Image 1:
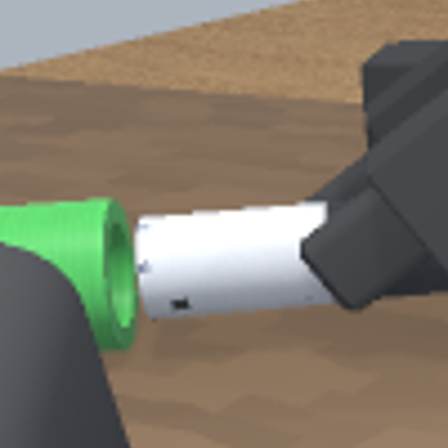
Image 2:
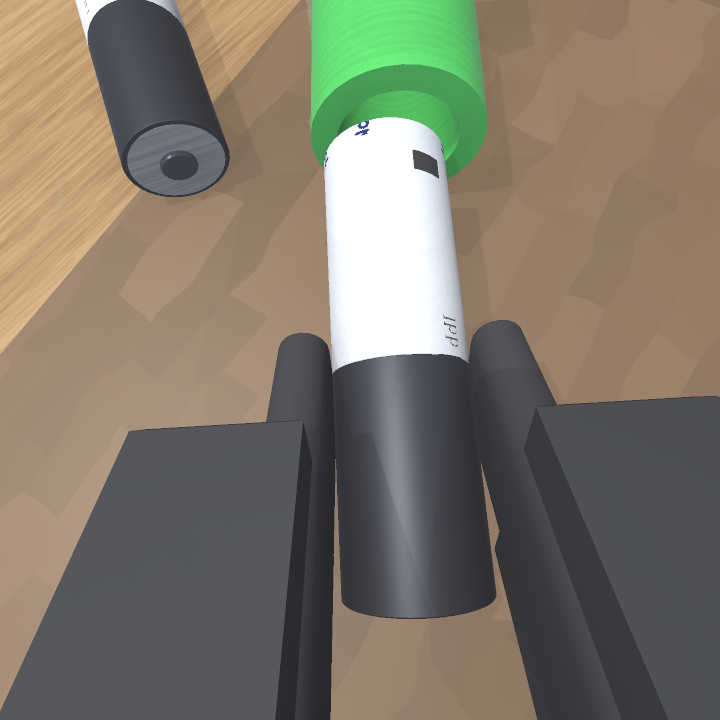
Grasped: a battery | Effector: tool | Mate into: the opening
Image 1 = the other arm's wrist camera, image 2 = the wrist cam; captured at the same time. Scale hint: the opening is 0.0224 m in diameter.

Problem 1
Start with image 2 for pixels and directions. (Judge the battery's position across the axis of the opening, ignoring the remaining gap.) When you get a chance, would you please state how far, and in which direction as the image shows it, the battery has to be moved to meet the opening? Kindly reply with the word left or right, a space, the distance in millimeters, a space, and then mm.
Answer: right 2.7 mm
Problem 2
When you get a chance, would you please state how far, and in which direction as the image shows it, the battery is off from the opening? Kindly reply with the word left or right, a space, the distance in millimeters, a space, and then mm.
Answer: left 2.7 mm
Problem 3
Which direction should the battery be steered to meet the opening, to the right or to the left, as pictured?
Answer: It should be steered to the right.
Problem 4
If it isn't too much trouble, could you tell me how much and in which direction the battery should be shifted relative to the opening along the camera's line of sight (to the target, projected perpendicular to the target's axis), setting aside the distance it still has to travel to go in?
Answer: 1.9 mm away from the camera
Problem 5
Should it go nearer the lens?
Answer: No
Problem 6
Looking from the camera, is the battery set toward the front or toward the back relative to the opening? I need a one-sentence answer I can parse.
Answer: It is set toward the front.
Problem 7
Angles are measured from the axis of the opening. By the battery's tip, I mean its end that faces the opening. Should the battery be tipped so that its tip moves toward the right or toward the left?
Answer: Its tip should move toward the right.
